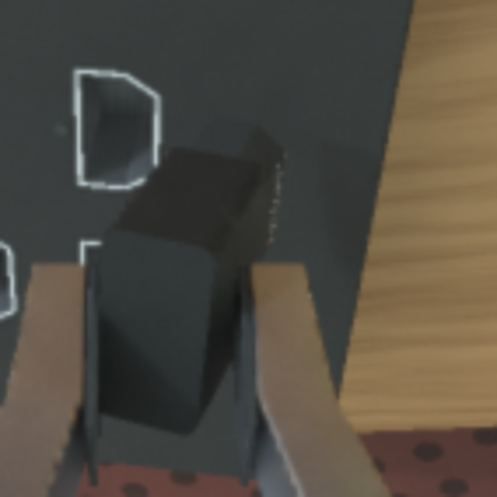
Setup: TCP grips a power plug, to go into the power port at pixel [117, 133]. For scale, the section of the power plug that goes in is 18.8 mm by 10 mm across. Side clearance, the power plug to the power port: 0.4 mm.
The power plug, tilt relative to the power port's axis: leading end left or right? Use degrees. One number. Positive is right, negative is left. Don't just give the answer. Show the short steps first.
Leading end at (243, 187)
30 mm back along its center line: (176, 294)
If it were straight, that would be at (222, 349)
The difference has a component of 56.5 px left
At about 8.63 px/mm, that's 56.5 / 8.63 = 6.5 mm
Its tail end leans asin(6.5 / 30) = 13° that way, so its leading end points right
=> 13

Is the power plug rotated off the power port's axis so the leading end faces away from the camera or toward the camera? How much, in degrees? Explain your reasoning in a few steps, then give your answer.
Leading end at (243, 187)
30 mm back along its center line: (176, 294)
If it were straight, that would be at (222, 349)
The difference has a component of 36.7 px toward the camera
At about 6.03 px/mm, that's 36.7 / 6.03 = 6.1 mm
Its tail end leans asin(6.1 / 30) = 12° that way, so its leading end points away from the camera
=> 12° away

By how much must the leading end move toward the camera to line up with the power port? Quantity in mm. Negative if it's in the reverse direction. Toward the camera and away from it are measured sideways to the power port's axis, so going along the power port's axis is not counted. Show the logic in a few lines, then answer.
Leading end at (243, 187), power port at (117, 133)
Gap along the axis ≈ 13.8 mm
Pushed straight in, it lands at (251, 125)
Its miss has a component of 32.1 px toward the camera
Scale that way ≈ 5.64 px/mm
Offset = 32.1 / 5.64 = 5.7 mm
=> -5.7

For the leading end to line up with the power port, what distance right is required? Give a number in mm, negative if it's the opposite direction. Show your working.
Leading end at (243, 187), power port at (117, 133)
Gap along the axis ≈ 13.8 mm
Pushed straight in, it lands at (251, 125)
Its miss has a component of 129.9 px right
Scale that way ≈ 7.0 px/mm
Offset = 129.9 / 7.0 = 18.6 mm
=> -18.6

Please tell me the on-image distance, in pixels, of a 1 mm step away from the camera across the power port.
5.5

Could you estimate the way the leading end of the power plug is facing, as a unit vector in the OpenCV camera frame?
[0.33, -0.50, 0.80]

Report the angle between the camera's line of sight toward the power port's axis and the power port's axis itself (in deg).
38

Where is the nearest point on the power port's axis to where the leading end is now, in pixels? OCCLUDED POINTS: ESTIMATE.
(102, 193)
